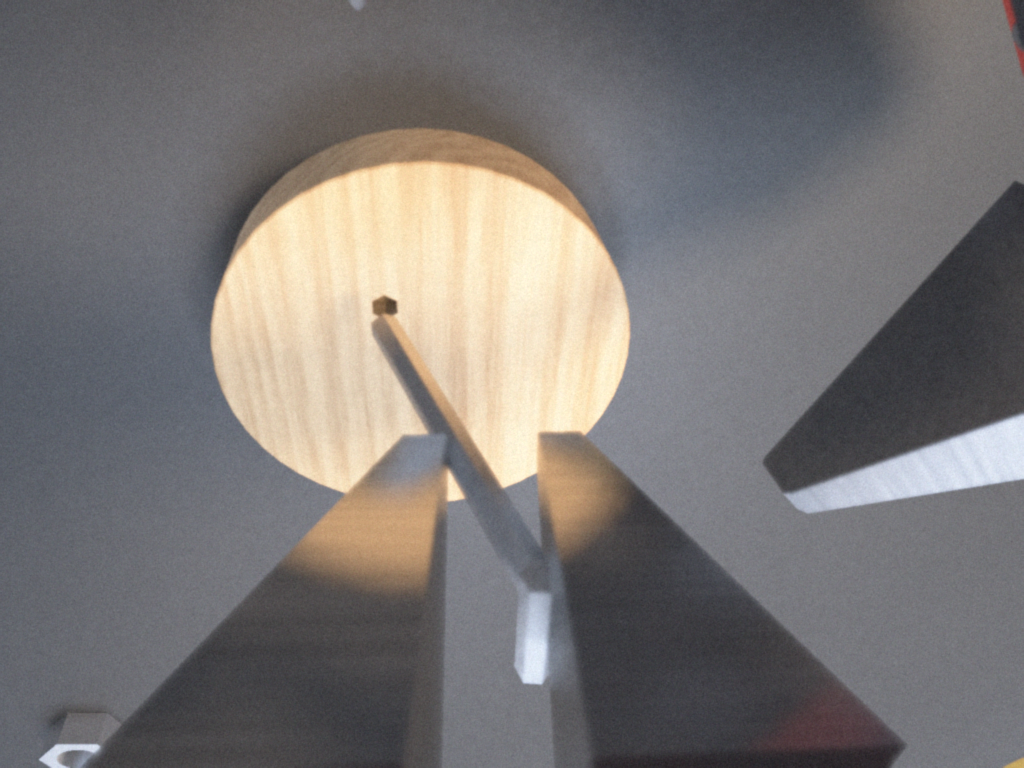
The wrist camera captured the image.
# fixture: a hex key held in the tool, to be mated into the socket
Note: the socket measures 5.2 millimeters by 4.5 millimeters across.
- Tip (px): (383, 324)
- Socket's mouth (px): (384, 307)
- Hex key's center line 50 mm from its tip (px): (526, 564)
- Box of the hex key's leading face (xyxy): [370, 313, 396, 336]
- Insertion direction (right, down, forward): [-0.13, -0.61, 0.78]
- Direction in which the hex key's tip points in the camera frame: [-0.45, -0.61, 0.66]
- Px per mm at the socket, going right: 5.6
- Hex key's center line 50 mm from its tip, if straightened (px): (379, 583)
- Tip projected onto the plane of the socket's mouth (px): (383, 282)
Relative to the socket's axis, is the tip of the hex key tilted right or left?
Left
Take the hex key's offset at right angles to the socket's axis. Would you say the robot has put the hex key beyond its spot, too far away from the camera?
No
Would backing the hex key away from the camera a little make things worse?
No
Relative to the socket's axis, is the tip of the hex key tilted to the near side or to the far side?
Near side
